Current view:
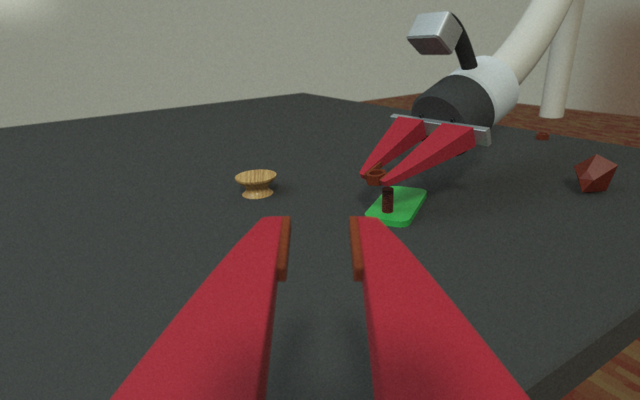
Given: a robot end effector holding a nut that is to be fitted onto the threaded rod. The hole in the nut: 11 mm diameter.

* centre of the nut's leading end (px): (376, 182)
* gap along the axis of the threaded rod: 8.0 mm
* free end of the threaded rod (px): (387, 188)
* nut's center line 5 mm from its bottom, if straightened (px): (376, 176)

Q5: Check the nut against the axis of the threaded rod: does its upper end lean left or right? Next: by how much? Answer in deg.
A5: 4° left
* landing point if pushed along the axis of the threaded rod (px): (376, 191)

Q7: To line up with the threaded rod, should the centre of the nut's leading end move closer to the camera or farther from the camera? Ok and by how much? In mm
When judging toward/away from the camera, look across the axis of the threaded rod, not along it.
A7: Unclear from this view: probably between 4.0 mm farther and 14.0 mm farther. I'd look again from closer, or from another side.

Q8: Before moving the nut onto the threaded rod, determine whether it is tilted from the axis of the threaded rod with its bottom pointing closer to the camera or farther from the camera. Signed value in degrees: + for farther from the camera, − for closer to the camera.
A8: 3

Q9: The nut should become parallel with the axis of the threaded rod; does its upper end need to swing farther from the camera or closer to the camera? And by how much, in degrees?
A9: 3° farther
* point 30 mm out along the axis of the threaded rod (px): (388, 154)
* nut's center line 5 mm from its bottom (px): (376, 176)
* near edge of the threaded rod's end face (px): (387, 190)
